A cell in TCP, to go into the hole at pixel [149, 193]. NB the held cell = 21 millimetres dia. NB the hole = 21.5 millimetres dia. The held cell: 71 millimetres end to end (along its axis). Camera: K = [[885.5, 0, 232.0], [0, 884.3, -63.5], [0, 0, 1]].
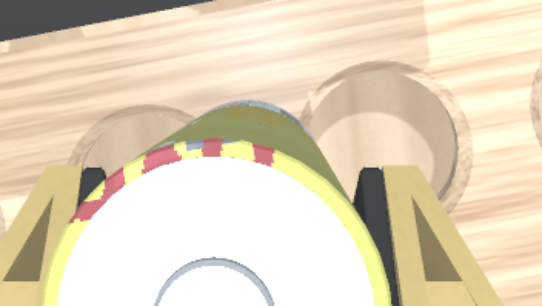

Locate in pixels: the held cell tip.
[247, 177]
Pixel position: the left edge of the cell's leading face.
[171, 176]
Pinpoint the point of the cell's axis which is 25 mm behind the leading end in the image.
[241, 205]
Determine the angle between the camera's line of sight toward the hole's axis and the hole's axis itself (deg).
14
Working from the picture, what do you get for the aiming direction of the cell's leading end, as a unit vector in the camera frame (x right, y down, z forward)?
[0.04, 0.15, 0.99]
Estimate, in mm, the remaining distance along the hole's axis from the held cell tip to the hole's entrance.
Unclear from nearly end-on: roughly 0 to 11 mm. A side view would help.
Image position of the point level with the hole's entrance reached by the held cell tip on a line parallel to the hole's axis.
[248, 173]
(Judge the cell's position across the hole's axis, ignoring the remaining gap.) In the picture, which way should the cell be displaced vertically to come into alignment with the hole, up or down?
Down
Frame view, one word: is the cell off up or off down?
up
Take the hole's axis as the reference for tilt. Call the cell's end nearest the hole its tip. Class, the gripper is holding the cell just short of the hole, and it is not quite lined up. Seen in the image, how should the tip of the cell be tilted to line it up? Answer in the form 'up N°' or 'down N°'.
up 4°
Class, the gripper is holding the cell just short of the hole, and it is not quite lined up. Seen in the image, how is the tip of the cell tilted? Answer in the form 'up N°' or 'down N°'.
down 4°
